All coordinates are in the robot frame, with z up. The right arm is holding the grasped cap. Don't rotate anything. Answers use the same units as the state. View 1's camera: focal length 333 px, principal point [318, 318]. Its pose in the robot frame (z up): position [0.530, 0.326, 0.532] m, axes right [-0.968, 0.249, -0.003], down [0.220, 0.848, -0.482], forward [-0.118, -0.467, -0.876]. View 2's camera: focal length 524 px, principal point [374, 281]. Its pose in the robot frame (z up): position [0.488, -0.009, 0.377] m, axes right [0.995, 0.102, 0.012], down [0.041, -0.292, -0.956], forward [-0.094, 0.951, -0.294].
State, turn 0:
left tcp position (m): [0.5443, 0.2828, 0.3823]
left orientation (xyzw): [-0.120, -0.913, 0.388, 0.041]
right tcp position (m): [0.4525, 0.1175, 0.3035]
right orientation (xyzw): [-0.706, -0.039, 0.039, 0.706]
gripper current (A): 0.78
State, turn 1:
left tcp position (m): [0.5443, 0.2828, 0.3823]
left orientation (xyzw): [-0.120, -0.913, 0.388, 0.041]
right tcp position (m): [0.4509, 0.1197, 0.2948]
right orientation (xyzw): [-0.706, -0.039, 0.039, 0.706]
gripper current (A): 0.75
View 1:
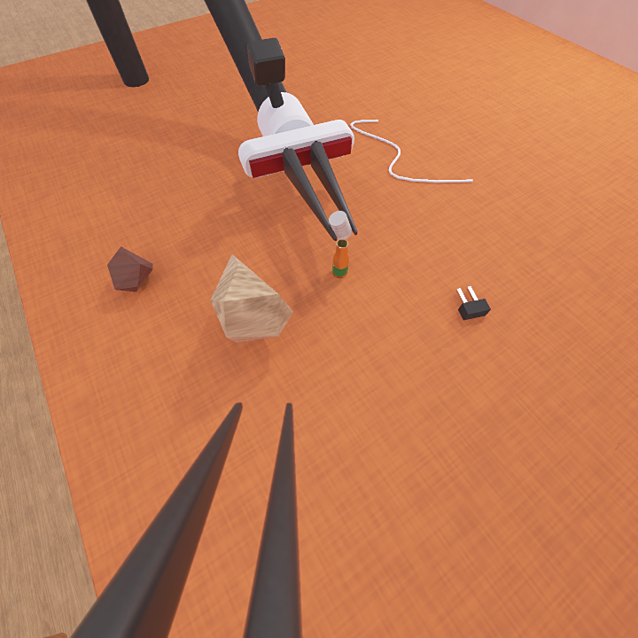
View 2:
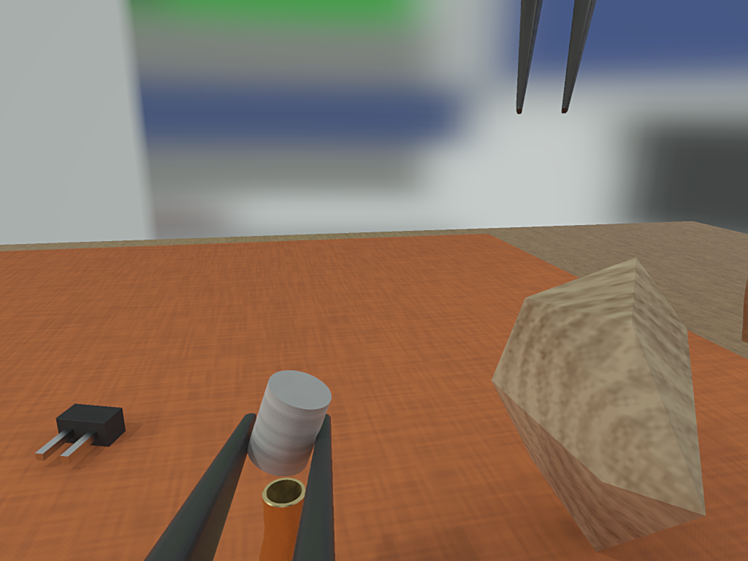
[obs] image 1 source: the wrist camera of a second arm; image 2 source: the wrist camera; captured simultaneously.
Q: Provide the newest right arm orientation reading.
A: [-0.706, -0.039, 0.039, 0.706]
